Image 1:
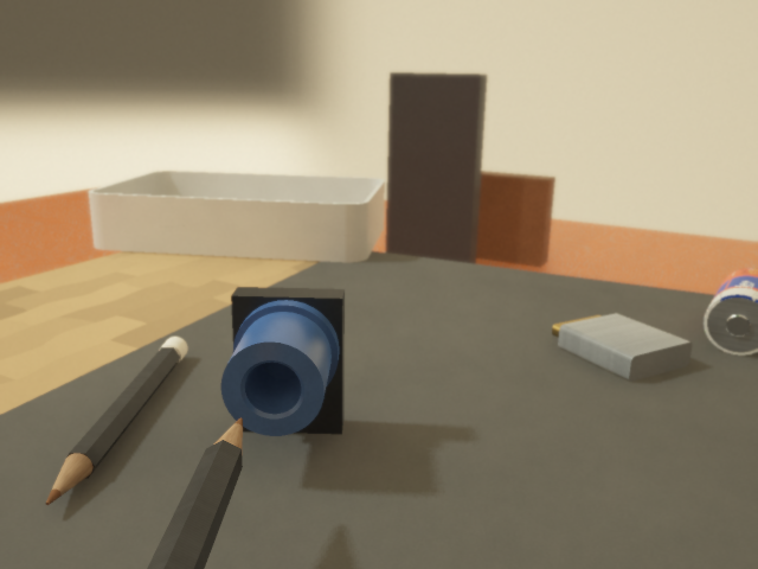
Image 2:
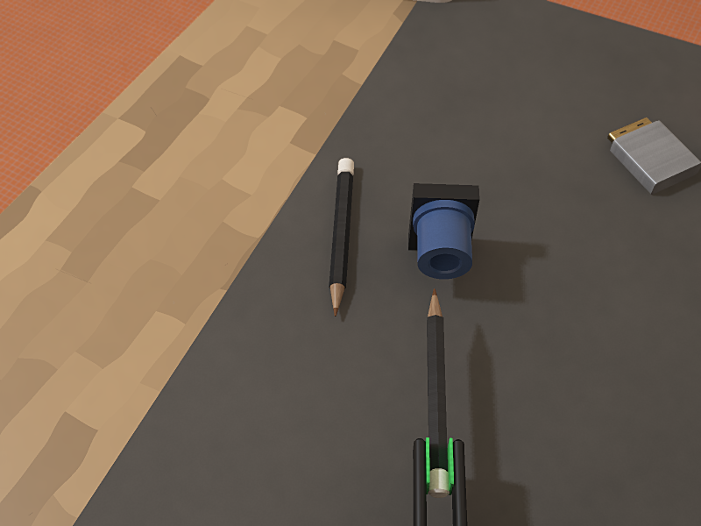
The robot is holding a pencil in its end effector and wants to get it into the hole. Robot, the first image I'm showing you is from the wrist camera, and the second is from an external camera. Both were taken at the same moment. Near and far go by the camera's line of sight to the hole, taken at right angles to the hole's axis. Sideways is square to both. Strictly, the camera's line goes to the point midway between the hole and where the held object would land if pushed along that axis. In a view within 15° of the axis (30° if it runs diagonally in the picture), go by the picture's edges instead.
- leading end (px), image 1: (240, 419)
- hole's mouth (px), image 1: (272, 390)
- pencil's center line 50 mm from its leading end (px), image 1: (181, 557)
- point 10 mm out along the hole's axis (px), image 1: (265, 407)
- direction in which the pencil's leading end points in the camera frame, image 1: [0.02, -0.29, 0.96]
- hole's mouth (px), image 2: (444, 263)
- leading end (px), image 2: (434, 289)
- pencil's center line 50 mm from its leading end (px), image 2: (436, 380)
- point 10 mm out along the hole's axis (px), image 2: (445, 280)
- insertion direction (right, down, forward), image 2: [0.04, -0.82, 0.58]
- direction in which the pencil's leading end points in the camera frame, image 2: [0.04, -0.82, 0.58]
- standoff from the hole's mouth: 14 mm
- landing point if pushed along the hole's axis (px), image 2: (433, 264)
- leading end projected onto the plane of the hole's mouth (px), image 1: (252, 393)
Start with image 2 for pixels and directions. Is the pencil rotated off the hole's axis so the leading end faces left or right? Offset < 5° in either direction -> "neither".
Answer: neither
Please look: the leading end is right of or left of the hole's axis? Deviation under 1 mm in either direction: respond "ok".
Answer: left
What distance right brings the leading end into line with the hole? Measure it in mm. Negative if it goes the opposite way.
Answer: +5
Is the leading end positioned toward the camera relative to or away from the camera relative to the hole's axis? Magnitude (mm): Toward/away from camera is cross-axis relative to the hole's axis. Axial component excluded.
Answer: away, 1 mm
